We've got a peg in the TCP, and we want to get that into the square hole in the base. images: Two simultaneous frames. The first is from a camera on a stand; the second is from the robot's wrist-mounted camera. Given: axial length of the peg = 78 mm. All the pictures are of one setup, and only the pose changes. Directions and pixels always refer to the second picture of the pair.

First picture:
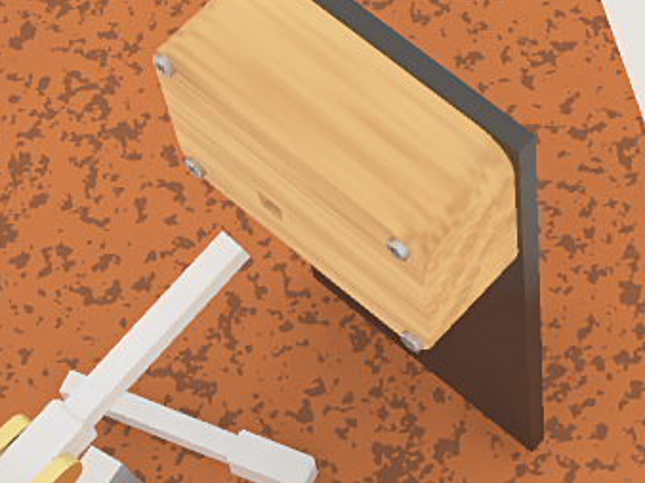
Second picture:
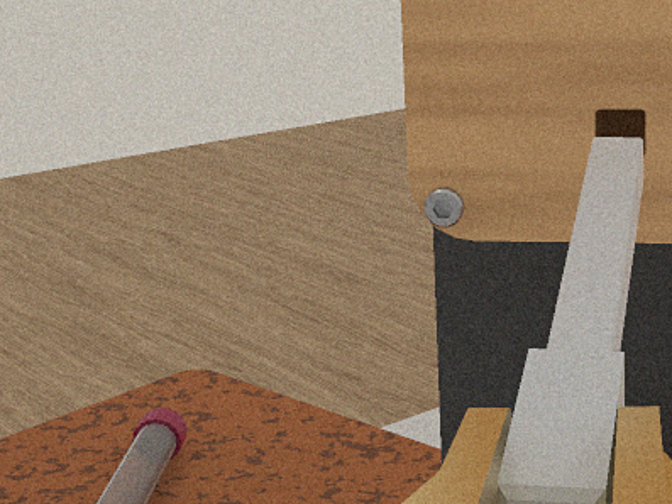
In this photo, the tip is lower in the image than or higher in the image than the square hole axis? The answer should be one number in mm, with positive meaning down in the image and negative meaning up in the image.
1.3
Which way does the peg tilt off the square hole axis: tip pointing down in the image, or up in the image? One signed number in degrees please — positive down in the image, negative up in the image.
-13
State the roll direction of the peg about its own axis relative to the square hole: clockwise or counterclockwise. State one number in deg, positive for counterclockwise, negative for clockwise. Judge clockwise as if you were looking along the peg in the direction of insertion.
0
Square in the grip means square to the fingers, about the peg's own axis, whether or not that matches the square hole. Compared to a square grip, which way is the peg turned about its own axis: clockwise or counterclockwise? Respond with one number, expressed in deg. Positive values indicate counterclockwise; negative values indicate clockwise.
-1
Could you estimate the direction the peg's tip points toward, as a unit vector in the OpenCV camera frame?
[0.12, -0.51, 0.85]

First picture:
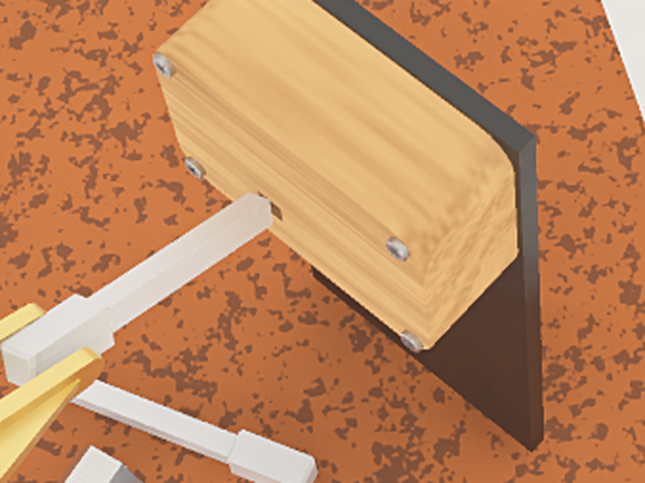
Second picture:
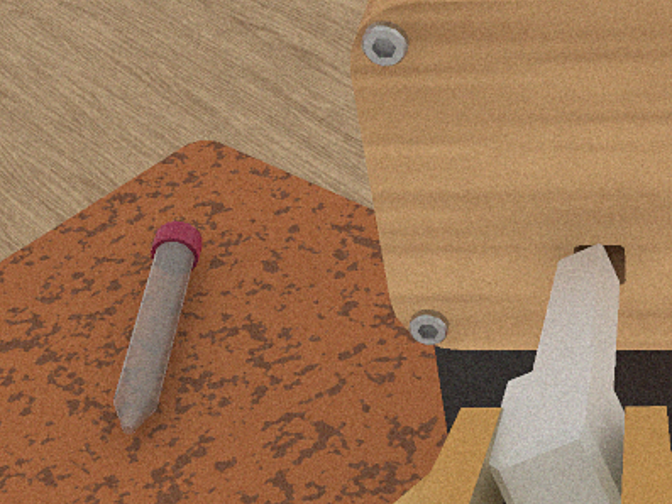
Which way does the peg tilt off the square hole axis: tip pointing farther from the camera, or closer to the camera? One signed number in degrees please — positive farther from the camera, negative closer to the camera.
25
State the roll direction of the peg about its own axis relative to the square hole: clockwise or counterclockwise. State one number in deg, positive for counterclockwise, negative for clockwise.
23
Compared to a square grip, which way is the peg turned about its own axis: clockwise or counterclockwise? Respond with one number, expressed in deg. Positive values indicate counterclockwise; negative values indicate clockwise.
23
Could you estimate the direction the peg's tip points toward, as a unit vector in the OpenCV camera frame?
[0.07, -0.25, 0.97]
